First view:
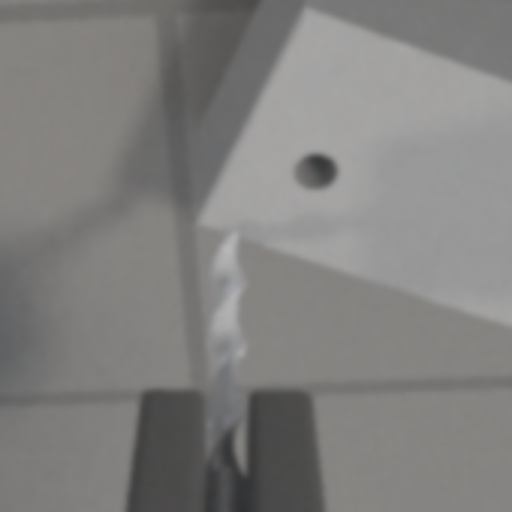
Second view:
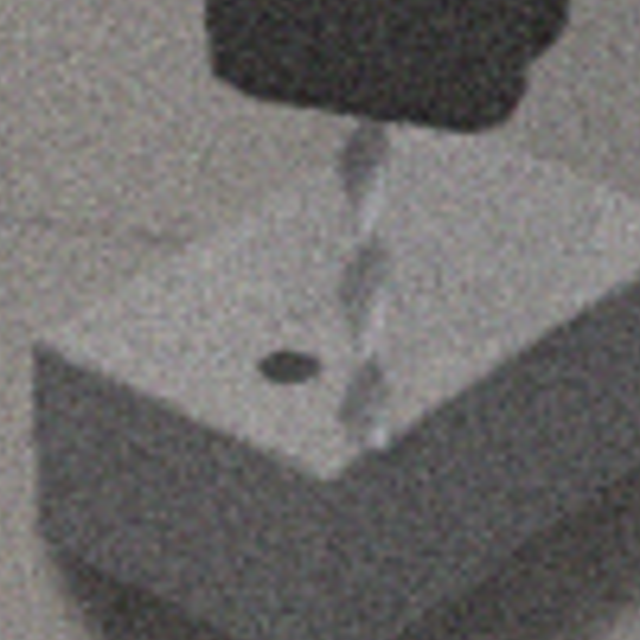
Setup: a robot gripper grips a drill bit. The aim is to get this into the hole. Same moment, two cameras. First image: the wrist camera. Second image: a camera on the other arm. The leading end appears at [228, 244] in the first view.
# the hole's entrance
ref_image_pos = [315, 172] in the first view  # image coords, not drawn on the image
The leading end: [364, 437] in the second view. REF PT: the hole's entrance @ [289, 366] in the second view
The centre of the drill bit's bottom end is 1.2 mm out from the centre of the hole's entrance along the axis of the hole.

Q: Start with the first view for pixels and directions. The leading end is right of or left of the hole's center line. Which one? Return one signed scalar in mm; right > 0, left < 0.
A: -8.0

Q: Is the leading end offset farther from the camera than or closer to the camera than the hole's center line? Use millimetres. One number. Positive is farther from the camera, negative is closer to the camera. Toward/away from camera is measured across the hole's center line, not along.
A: +7.0

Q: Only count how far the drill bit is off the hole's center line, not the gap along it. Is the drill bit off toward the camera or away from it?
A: away
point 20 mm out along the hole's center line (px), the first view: [322, 321]
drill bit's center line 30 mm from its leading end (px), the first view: [225, 483]
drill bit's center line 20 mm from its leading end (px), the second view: [363, 144]
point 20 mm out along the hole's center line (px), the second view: [286, 81]
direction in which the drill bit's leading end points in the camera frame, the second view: [-0.01, 0.91, 0.42]
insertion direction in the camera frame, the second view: [-0.01, 0.91, 0.42]
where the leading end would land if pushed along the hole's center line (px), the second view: [364, 454]
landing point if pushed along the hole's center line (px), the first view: [228, 236]

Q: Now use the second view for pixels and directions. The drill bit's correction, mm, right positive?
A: -4.5 mm

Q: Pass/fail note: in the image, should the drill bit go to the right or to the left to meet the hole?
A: To the left

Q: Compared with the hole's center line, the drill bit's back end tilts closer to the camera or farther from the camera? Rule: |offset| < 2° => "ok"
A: ok
